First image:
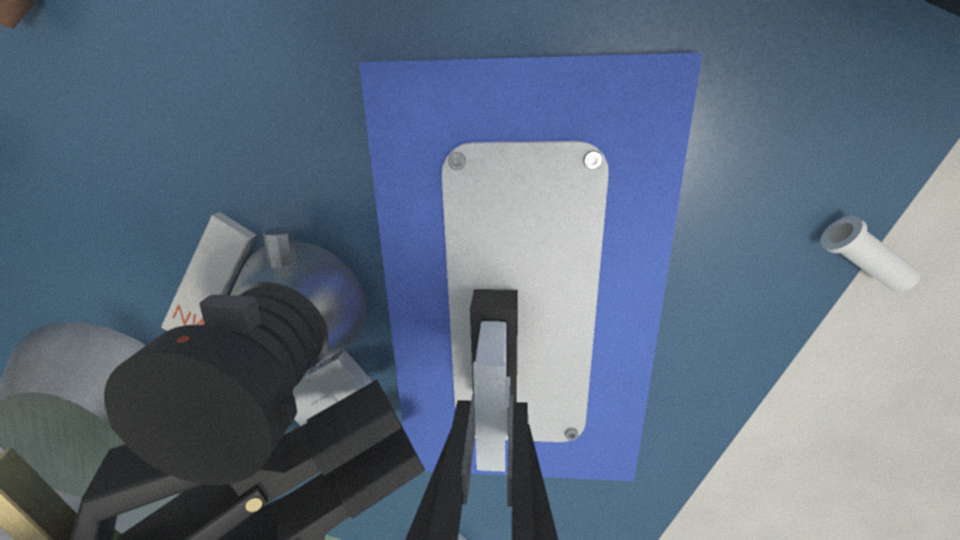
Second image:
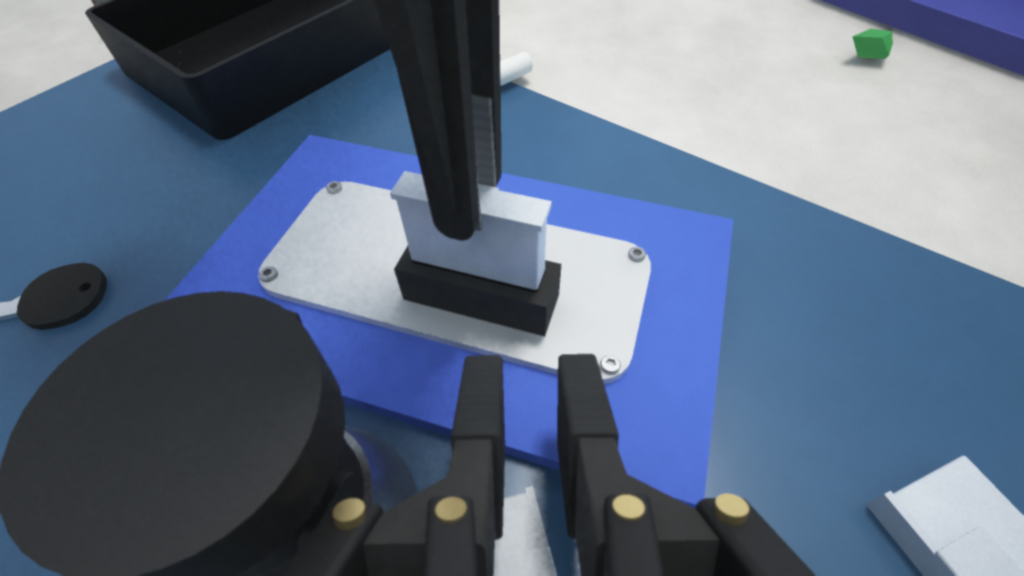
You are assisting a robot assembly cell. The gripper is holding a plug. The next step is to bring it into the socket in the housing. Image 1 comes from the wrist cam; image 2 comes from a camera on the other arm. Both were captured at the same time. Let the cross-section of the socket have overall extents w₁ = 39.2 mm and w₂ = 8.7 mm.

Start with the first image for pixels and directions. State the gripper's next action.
It's lined up and straight, so guide it straight in.

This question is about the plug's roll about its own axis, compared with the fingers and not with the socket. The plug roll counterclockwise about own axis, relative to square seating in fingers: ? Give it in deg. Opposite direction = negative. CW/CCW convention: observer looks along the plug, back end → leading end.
0
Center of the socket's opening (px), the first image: [494, 366]
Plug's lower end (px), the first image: [494, 368]
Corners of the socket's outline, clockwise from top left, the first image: [481, 319], [506, 319], [506, 410], [483, 409]
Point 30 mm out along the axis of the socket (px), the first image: [489, 427]
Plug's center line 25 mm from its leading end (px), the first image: [490, 418]
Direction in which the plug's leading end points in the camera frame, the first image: [0.08, -0.40, 0.91]
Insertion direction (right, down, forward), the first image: [0.08, -0.40, 0.91]
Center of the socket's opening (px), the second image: [477, 266]
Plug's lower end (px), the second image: [477, 264]
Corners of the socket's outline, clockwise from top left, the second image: [422, 241], [545, 270], [537, 293], [410, 262]
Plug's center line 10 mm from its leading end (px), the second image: [474, 241]
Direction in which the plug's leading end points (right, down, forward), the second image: [0.02, 0.60, 0.80]
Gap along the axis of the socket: 1.0 mm
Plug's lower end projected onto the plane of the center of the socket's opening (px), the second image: [477, 266]
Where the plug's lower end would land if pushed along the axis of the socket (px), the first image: [494, 366]
